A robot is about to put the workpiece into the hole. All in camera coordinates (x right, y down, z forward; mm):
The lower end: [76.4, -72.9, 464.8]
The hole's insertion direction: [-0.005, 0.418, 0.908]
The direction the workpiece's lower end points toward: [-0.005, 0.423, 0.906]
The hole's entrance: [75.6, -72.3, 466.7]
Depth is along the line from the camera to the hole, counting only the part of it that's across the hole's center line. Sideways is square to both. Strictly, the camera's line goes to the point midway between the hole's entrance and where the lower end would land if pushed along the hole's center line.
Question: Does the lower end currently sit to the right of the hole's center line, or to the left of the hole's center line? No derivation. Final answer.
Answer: Right
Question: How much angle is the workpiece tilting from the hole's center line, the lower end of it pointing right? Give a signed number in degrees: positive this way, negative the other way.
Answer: 0
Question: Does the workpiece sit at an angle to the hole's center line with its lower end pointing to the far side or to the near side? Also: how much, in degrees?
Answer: 0°
